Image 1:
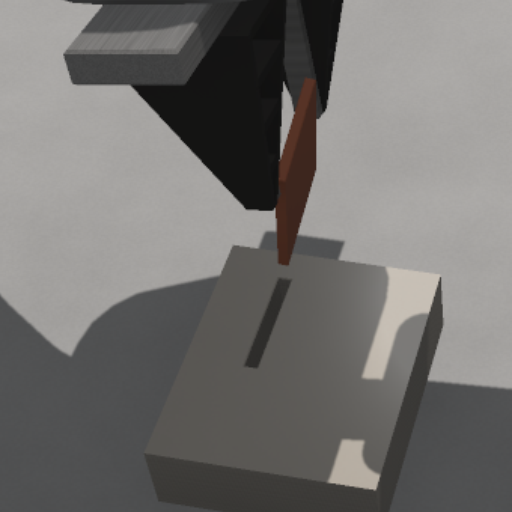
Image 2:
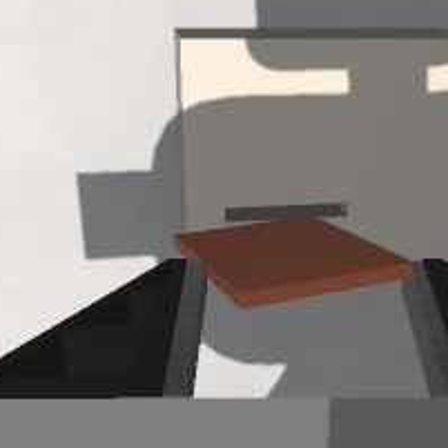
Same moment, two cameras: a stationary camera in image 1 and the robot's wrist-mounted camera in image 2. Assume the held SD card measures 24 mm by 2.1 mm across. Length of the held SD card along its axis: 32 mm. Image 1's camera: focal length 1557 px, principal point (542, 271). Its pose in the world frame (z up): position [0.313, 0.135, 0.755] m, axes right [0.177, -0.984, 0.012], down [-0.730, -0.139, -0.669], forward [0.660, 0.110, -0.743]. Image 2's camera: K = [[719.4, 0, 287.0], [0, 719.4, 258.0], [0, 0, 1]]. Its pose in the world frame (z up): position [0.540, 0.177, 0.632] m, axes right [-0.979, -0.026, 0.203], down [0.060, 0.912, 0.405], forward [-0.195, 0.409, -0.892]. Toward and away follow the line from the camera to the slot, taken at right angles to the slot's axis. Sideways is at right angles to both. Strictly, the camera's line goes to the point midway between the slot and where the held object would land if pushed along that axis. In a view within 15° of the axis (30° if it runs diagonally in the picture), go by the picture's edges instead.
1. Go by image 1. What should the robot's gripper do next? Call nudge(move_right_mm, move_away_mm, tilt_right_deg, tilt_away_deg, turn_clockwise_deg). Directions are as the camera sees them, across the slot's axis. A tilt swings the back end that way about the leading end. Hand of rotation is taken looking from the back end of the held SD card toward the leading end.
nudge(-9.6, -8.6, -3, 14, 2)

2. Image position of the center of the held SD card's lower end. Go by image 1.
(297, 216)

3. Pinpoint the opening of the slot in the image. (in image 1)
(268, 321)

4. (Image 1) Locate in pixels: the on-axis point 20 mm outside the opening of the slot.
(256, 257)

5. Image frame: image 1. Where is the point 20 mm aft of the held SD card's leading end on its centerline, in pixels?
(296, 163)

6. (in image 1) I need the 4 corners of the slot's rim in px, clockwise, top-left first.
(278, 277), (291, 279), (257, 367), (243, 365)

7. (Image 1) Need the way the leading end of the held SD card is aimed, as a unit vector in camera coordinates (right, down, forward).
[-0.12, 0.49, 0.87]

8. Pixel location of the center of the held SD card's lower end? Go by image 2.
(245, 230)

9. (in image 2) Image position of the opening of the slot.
(287, 212)

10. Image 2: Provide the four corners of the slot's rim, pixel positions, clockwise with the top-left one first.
(225, 208), (348, 203), (347, 216), (225, 222)

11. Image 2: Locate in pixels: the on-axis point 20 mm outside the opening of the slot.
(311, 253)

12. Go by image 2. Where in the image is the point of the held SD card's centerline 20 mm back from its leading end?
(294, 261)

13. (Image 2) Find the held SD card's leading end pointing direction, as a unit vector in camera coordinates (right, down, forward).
[-0.39, -0.25, 0.89]

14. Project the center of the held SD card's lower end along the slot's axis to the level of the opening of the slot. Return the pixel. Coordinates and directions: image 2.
(228, 189)

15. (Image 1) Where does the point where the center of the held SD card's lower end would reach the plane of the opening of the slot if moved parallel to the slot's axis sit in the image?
(308, 284)

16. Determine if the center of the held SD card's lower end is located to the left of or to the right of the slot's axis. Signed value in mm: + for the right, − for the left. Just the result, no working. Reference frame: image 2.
-8.2

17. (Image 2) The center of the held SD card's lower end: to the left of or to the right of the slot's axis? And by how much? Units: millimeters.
left, 8.2 mm

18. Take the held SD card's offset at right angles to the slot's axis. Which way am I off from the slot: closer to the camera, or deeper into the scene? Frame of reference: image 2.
Closer to the camera.
